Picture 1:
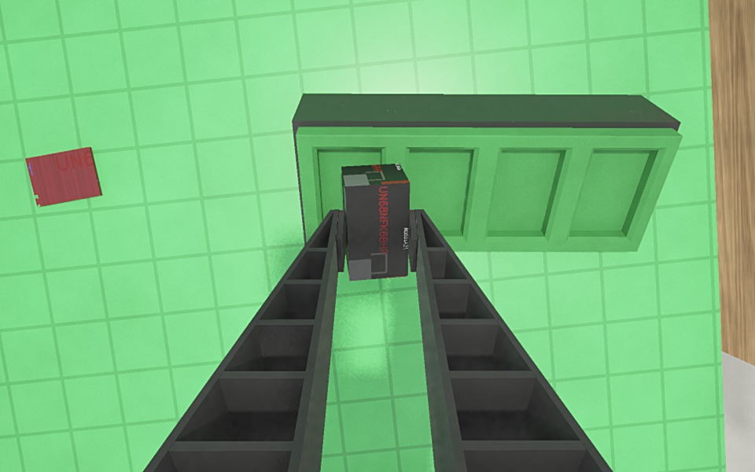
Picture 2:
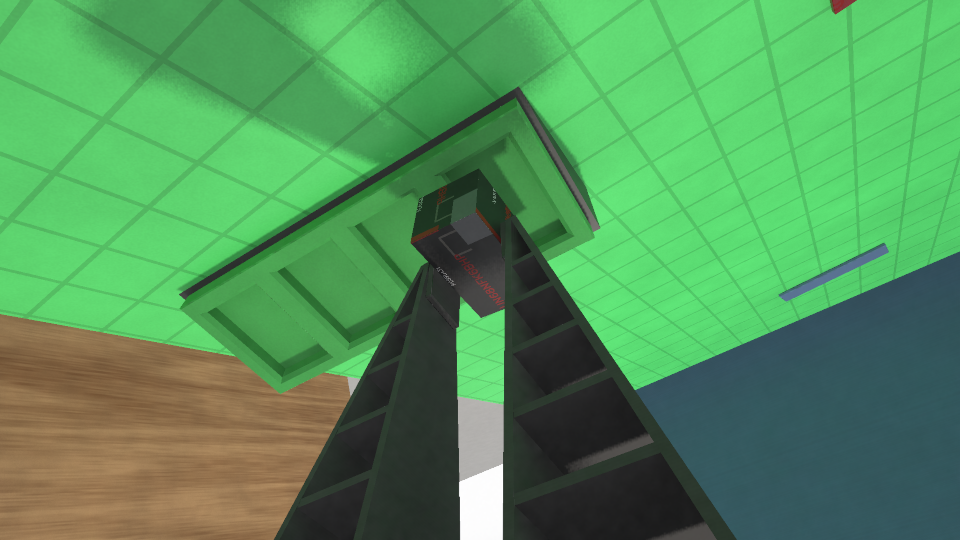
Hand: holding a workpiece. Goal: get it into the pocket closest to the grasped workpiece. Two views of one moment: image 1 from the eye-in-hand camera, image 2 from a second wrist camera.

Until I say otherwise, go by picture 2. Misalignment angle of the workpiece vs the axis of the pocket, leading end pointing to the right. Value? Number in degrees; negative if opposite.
3
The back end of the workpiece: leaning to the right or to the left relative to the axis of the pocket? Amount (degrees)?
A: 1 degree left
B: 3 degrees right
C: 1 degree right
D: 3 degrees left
D
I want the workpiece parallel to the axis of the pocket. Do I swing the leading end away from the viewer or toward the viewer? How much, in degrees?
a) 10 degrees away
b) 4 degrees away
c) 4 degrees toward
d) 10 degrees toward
a
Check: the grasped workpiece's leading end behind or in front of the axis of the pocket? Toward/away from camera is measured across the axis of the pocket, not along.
Behind
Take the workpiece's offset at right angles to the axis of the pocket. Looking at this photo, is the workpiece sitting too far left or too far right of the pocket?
It's sitting too far left.
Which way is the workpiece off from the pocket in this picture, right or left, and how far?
Left, 9.2 mm
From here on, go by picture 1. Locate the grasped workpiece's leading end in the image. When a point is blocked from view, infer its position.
[371, 210]
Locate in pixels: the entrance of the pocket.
[350, 197]
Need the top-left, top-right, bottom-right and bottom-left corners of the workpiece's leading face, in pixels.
[341, 166], [399, 163], [398, 250], [345, 254]
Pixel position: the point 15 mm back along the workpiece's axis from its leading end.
[375, 225]
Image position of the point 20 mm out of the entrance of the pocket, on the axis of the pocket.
[348, 221]
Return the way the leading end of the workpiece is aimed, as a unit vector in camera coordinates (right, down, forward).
[-0.13, -0.46, 0.88]
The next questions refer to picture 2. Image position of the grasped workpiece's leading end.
[481, 225]
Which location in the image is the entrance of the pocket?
[506, 207]
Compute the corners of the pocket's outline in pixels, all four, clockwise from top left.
[440, 177], [508, 138], [568, 234], [504, 266]
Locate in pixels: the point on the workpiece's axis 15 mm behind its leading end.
[479, 254]
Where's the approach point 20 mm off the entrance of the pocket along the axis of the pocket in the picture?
[508, 235]
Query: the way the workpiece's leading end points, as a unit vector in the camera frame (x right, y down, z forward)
[0.04, -0.70, 0.71]
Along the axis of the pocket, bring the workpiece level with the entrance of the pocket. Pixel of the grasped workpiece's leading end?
[481, 214]
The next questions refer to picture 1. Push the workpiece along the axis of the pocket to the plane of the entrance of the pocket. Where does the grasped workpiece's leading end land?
[371, 201]
